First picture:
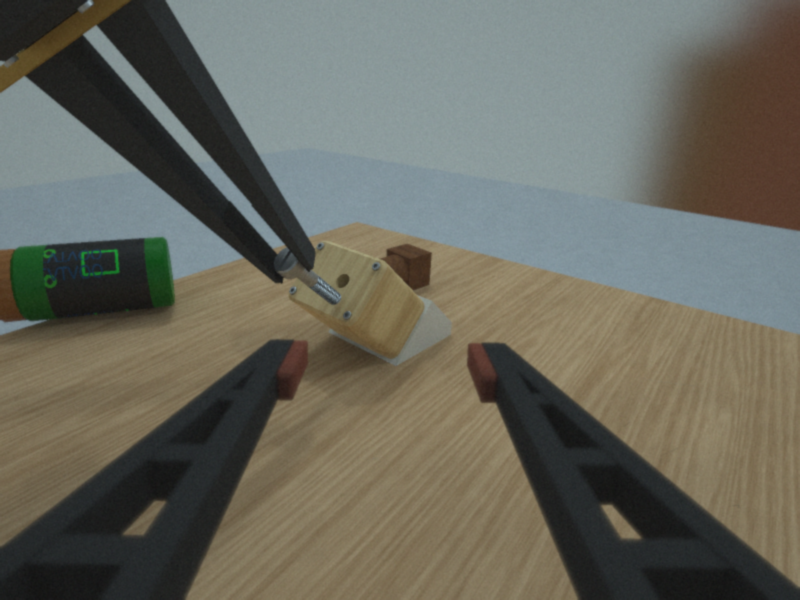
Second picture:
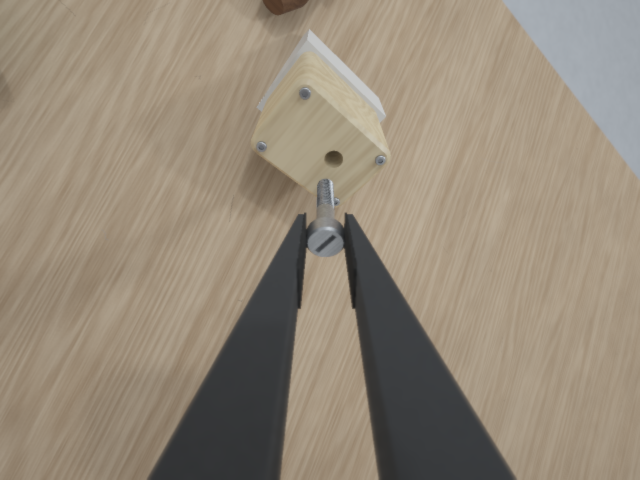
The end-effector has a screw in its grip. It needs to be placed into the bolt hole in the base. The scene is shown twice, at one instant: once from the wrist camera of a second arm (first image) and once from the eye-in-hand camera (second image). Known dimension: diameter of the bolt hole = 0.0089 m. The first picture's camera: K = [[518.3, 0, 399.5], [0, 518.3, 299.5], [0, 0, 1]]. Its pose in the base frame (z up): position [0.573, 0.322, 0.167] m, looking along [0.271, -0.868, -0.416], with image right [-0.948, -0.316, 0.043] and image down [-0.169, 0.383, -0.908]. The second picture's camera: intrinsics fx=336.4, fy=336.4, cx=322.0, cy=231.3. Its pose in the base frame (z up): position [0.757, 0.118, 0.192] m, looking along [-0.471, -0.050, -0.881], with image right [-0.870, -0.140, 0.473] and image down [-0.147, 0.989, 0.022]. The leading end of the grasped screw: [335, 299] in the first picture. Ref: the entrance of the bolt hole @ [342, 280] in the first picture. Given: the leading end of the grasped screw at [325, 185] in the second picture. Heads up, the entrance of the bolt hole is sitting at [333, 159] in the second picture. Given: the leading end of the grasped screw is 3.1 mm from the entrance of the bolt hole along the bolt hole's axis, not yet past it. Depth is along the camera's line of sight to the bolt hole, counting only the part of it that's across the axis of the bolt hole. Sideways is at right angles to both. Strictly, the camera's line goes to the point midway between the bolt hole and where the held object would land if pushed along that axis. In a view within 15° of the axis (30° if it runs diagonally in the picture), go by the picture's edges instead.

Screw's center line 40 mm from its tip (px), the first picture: [290, 262]
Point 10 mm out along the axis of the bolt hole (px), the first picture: [333, 272]
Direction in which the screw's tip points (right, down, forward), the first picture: [0.45, 0.44, 0.78]
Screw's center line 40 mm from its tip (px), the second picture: [325, 237]
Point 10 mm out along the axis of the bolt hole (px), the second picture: [334, 169]
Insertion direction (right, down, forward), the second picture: [0.00, -0.63, 0.78]
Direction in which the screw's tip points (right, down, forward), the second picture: [0.01, -0.62, 0.79]
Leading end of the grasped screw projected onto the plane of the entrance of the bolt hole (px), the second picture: [325, 182]
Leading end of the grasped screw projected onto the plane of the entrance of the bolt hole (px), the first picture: [338, 301]
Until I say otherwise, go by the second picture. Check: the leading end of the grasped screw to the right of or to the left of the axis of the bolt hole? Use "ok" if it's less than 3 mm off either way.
Left
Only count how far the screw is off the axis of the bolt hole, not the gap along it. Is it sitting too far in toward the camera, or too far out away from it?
Too far out away from it
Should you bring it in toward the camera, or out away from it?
In toward the camera
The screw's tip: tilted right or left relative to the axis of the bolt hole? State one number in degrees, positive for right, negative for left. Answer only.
0
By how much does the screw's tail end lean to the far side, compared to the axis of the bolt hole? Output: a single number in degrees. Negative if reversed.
-1
